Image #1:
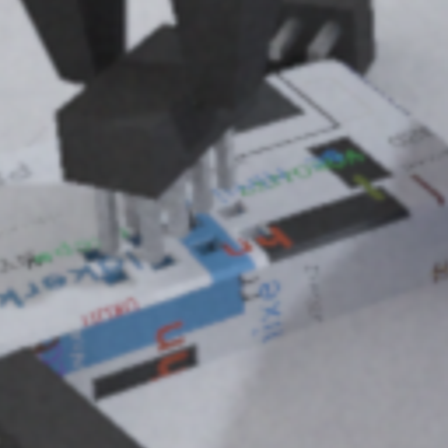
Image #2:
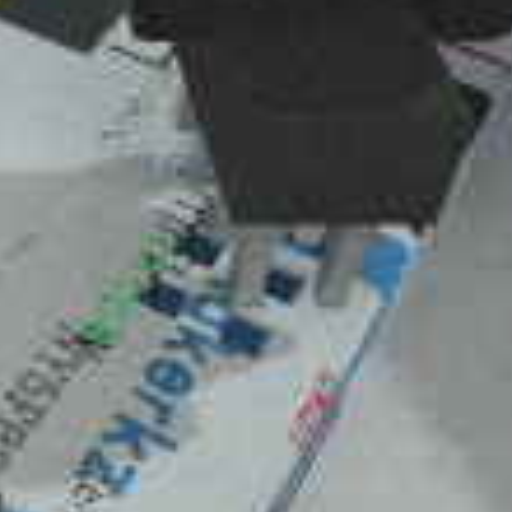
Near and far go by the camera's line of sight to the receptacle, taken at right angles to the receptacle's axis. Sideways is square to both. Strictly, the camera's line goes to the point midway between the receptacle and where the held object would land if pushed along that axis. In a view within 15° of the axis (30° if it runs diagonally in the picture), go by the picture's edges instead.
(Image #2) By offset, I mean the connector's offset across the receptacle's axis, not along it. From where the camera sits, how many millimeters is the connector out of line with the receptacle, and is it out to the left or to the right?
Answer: 1.1 mm, to the left
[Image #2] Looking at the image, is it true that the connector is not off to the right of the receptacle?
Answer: Yes
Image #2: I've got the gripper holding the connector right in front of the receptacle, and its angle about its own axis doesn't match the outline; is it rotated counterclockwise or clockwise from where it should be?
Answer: It's rotated 36° counterclockwise from where it should be.
